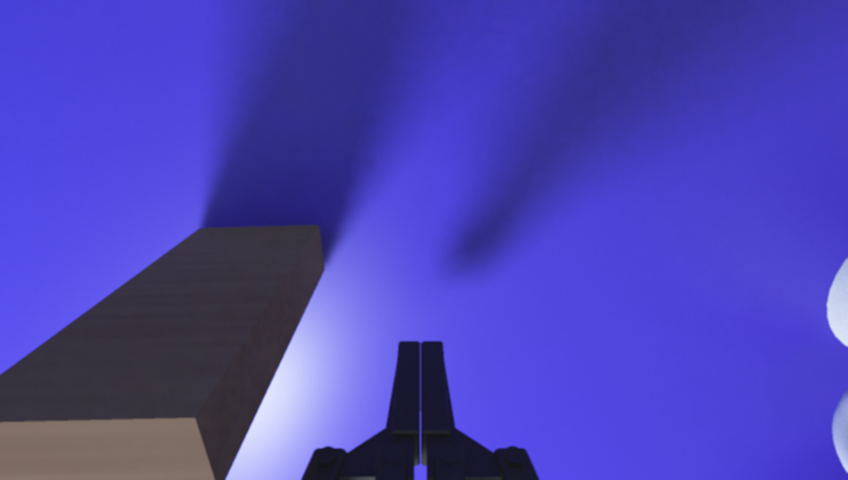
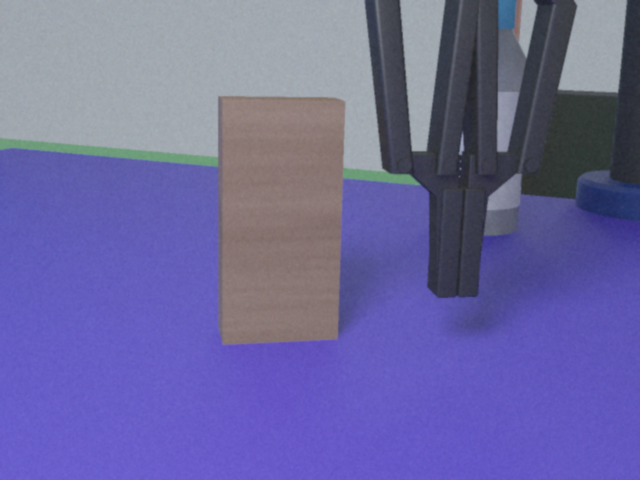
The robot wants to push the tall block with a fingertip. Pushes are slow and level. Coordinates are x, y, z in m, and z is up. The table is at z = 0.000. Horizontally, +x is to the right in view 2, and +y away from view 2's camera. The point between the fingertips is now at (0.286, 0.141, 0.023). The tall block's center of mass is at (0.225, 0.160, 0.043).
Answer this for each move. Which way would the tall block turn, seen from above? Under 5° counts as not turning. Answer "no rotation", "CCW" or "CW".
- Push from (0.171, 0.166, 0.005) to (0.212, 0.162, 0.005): no rotation
